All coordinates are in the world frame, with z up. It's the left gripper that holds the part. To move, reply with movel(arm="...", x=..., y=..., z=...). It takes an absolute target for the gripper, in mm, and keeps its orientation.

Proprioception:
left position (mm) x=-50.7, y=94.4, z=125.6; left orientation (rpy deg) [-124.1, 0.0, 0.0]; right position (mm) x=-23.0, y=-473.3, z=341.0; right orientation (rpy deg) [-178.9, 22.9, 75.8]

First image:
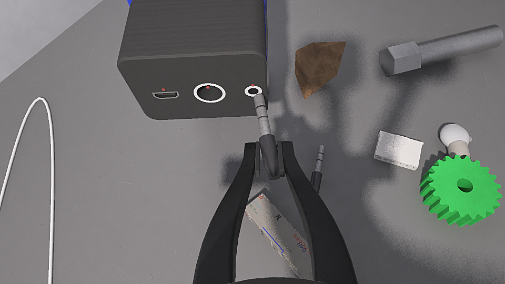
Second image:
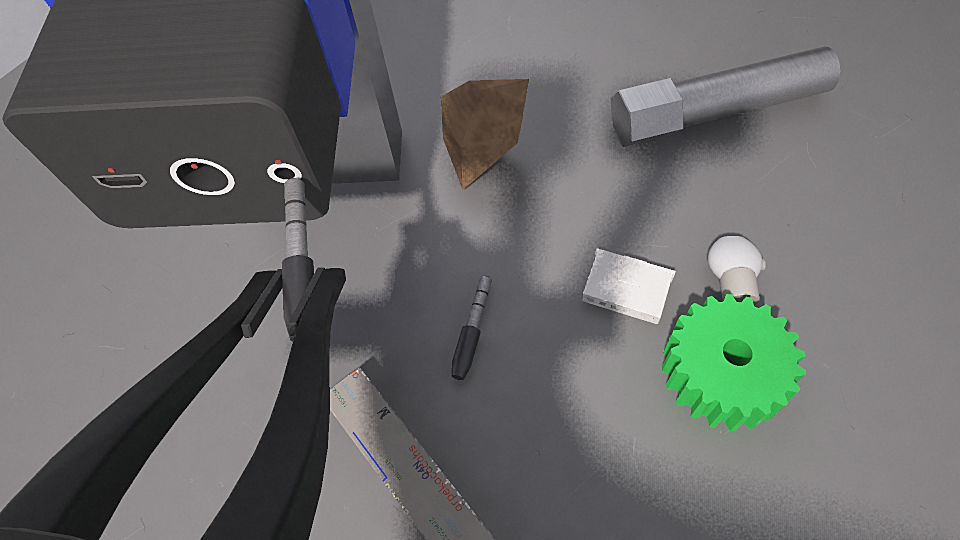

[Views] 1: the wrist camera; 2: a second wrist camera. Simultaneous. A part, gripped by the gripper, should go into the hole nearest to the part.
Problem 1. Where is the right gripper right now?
x=-23.0, y=-473.3, z=341.0
